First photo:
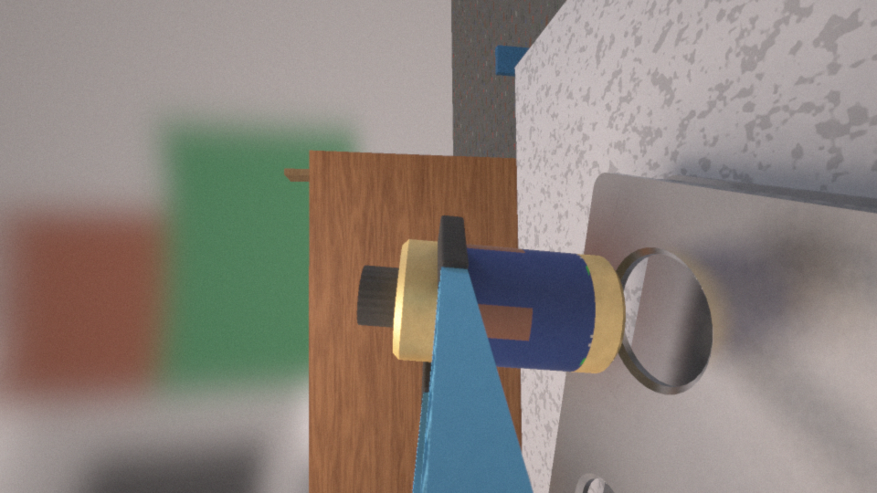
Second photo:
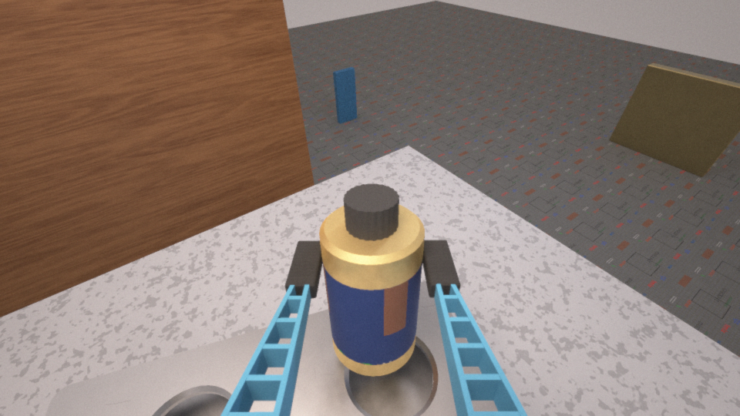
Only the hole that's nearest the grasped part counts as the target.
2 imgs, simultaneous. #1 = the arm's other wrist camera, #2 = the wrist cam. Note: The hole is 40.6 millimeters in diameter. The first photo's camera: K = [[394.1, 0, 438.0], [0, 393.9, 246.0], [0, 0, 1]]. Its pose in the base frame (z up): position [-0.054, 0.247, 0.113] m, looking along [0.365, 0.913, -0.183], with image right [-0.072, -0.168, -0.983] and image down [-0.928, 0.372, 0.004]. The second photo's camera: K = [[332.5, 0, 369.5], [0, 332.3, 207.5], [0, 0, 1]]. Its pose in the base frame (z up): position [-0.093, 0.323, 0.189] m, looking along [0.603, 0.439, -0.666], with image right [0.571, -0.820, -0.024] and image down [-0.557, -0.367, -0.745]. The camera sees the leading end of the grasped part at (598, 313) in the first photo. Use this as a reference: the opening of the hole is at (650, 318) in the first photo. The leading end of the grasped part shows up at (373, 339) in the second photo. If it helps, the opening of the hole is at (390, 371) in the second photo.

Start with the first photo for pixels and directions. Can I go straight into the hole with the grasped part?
Not yet. Swing the grasped part's tail end 7 degrees down in the image and 6 degrees towards the camera, pivoting on its leading end. Shift the grasped part 2 mm down in the image and 14 mm towards the camera. Then push it straight in.
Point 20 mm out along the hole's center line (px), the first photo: (592, 321)
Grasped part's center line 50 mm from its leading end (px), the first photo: (452, 301)
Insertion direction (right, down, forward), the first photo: [0.98, 0.00, 0.18]
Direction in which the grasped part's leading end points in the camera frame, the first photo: [0.99, 0.09, 0.05]
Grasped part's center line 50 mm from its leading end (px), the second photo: (372, 261)
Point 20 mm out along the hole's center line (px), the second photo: (391, 352)
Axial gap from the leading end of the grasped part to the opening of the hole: 9 mm
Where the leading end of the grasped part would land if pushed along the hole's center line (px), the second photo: (374, 348)
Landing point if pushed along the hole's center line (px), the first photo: (622, 312)
